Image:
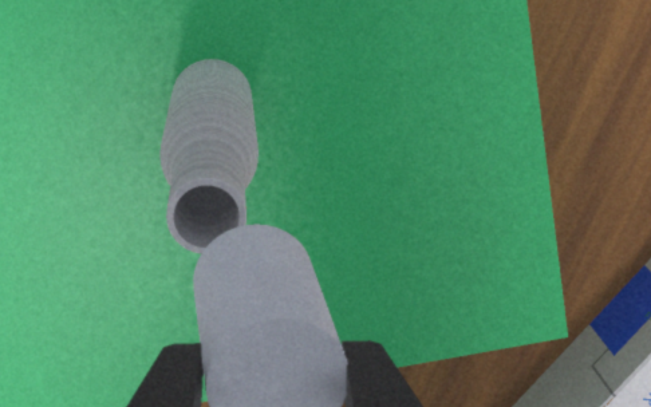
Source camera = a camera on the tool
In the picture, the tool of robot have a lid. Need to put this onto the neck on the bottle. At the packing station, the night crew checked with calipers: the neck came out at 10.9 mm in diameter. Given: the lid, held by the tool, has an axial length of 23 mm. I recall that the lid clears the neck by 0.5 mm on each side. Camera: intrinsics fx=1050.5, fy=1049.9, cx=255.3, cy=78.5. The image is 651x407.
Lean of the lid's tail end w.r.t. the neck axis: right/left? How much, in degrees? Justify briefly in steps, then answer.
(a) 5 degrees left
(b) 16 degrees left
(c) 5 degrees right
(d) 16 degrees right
Leading end at (253, 278)
20 mm back along its center line: (273, 365)
If it were straight, that would be at (258, 352)
The difference has a component of 15.3 px right
At about 9.33 px/mm, that's 15.3 / 9.33 = 1.6 mm
Its tail end leans asin(1.6 / 20) = 5° that way, so its leading end points left
So: c

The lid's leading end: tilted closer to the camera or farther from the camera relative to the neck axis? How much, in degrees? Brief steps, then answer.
If it were straight, the lid would be seen about 23° from end-on
It's seen about 28° from end-on
Its tail end leans 28 - 23 = 5° farther from the camera, so its leading end points closer to the camera
So: 5 degrees closer

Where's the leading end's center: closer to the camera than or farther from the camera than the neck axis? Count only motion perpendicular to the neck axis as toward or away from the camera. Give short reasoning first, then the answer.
Leading end at (253, 278), neck at (206, 216)
Gap along the axis ≈ 11.1 mm
Pushed straight on, it lands at (250, 246)
Its miss has a component of 30.7 px farther from the camera
Scale that way ≈ 7.01 px/mm
Offset = 30.7 / 7.01 = 4.4 mm
So: farther

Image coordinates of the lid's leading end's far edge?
(253, 331)

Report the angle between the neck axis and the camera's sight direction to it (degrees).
19

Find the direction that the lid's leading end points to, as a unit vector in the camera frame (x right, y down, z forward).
[-0.11, -0.28, 0.95]

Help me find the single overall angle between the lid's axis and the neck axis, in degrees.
7
